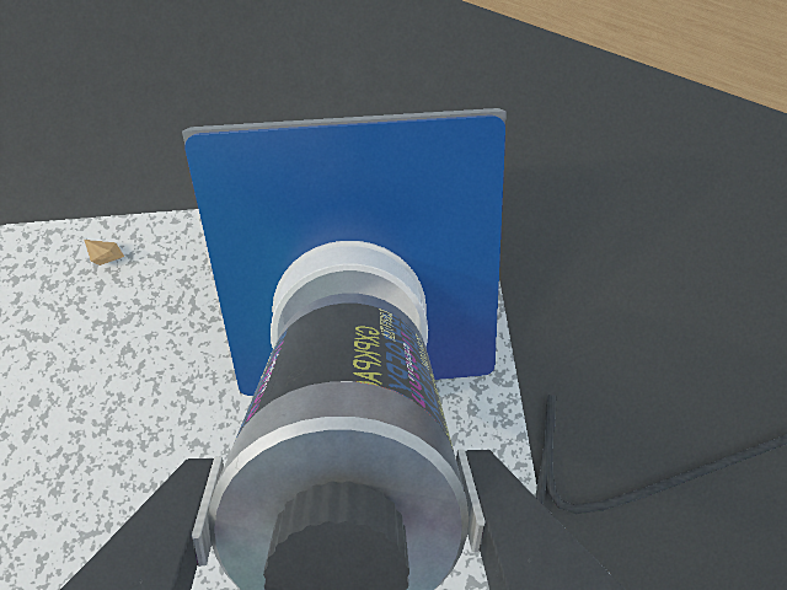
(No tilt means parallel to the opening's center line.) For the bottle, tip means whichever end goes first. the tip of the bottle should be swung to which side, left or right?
left
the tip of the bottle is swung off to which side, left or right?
right
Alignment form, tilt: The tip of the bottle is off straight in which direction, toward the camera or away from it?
The tip is off straight by 7° away from the camera.
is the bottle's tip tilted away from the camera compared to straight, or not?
yes
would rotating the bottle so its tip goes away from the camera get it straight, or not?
no
